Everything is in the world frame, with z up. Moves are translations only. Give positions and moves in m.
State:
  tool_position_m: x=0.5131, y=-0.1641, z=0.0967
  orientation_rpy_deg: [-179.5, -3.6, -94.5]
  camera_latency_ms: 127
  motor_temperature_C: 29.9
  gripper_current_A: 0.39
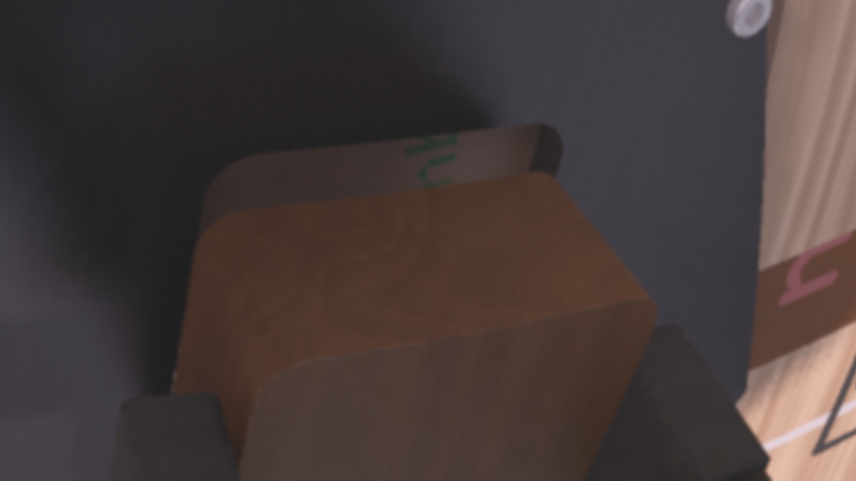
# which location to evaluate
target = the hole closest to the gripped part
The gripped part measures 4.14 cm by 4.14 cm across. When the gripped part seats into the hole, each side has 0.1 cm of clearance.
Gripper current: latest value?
0.39 A
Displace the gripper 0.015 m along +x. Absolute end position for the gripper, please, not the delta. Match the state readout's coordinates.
x=0.5281, y=-0.1641, z=0.0967
